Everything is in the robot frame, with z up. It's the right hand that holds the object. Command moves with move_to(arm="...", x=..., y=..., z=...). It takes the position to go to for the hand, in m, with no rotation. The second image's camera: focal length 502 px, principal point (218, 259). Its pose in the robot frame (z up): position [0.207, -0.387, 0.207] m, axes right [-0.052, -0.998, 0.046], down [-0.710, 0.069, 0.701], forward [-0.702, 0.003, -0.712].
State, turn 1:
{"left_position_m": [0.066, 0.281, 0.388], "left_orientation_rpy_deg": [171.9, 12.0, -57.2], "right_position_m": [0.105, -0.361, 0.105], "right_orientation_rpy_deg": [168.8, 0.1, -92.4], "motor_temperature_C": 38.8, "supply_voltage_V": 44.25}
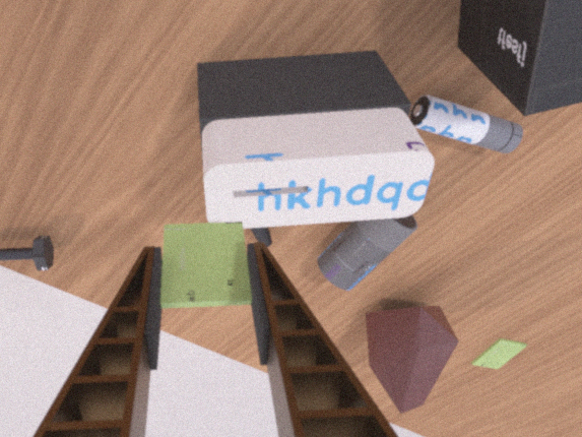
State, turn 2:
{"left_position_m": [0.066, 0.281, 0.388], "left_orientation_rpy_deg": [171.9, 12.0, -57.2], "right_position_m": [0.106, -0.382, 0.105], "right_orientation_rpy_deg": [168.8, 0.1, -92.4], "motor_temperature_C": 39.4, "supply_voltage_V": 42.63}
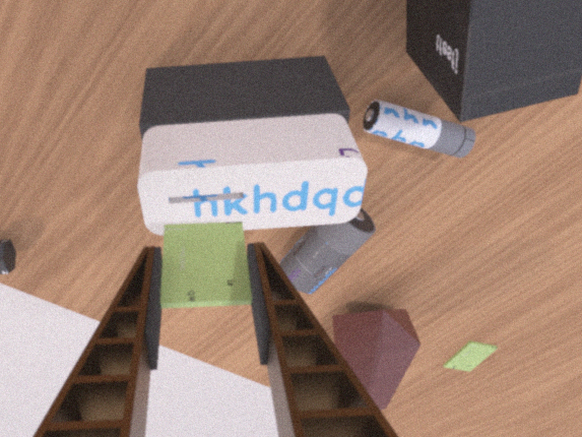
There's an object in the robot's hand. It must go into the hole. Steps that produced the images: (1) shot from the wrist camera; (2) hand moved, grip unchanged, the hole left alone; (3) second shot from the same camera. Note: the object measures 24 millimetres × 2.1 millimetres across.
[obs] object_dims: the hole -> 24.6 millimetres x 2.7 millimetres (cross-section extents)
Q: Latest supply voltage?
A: 42.63 V

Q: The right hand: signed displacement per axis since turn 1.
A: [0.001, -0.021, 0.000]

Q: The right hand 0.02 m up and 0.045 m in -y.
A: move_to(arm="right", x=0.106, y=-0.427, z=0.125)
